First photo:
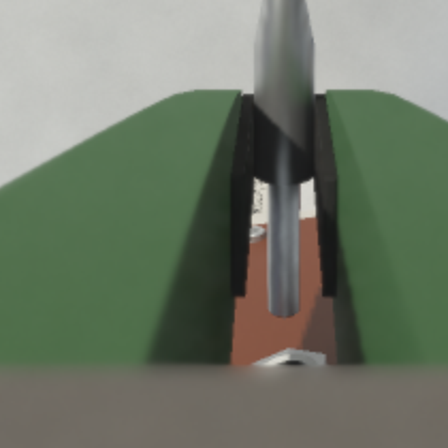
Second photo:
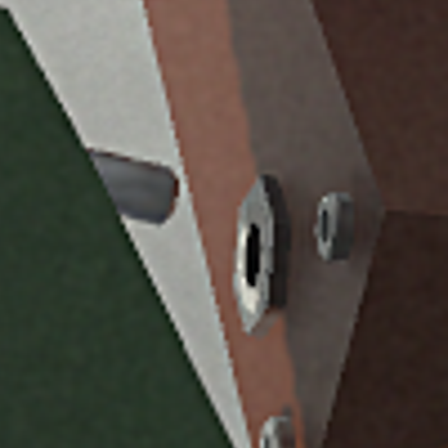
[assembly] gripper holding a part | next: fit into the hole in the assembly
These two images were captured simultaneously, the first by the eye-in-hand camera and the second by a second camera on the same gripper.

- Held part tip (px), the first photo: [284, 313]
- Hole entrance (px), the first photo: [288, 369]
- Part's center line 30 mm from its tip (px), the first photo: [284, 80]
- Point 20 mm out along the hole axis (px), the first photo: [265, 214]
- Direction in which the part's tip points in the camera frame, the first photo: [0.00, 0.99, 0.14]
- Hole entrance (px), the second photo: [253, 255]
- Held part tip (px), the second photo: [171, 198]
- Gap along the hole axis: 5 mm
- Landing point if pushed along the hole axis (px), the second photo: [240, 204]
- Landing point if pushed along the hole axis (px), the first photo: [289, 347]
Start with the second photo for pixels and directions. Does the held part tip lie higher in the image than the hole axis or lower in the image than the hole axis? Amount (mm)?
Higher, 3 mm
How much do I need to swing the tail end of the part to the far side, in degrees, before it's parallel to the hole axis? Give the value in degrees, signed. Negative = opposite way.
4
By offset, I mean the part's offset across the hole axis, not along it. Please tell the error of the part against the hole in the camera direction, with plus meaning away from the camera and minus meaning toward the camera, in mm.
+4 mm
